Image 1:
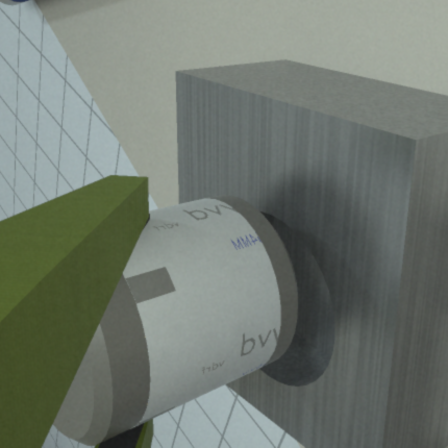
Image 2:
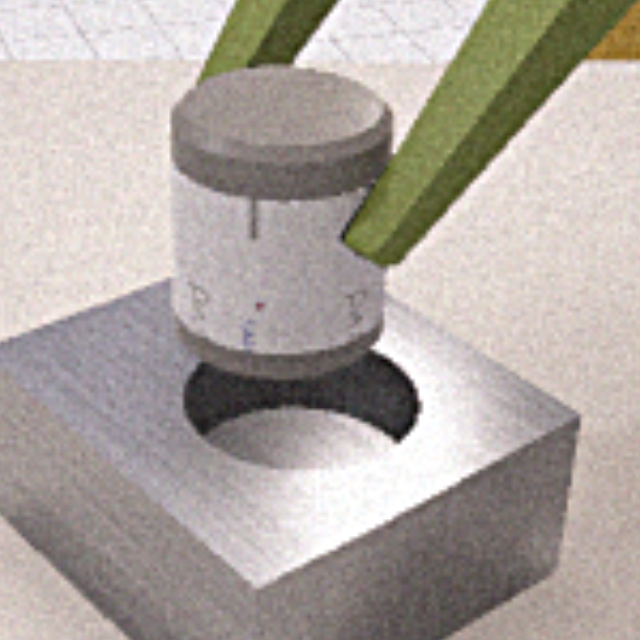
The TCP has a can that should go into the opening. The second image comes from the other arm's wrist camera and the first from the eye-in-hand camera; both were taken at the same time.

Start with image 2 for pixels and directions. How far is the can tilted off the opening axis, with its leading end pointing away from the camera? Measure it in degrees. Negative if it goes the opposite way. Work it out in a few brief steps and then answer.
If it were straight, the can would be seen about 57° from end-on
It's seen about 59° from end-on
Its rear end leans 59 - 57 = 2° away from the camera, so its leading end points towards the camera
Final answer: -2
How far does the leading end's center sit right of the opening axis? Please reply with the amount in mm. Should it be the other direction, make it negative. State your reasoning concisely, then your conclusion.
Leading end at [278, 329], opening at [302, 398]
Gap along the axis ≈ 8.4 mm
Pushed straight in, it lands at [277, 370]
Its miss has a component of 26.6 px left
Scale that way ≈ 5.82 px/mm
Offset = 26.6 / 5.82 = 4.6 mm
Final answer: -4.6
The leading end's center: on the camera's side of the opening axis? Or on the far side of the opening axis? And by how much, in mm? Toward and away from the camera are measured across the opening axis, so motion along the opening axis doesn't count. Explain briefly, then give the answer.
Image 2: leading end at [278, 329], opening at [302, 398]
Image 1: leading end at [245, 277], opening at [269, 299]
Let g be the gap along the axis, d the offset away from image 2's camera, and s the offset to the right in image 2
s ≈ -4.6 mm
In image 2 it looks 11.4 mm out along the axis: 0.82 g + 0.58 d + 0.01 s = 11.4
In image 1 it looks 3.0 mm out along the axis: 0.82 g - 0.56 d - 0.11 s = 3.0
Solving: g = 8.4 mm, d = 7.9 mm
Final answer: Far side, 7.9 mm
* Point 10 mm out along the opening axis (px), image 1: [233, 314]
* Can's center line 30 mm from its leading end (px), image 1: [113, 322]
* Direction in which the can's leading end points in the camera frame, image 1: [0.72, -0.18, 0.67]
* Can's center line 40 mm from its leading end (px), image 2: [282, 114]
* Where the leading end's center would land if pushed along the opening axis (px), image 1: [276, 266]
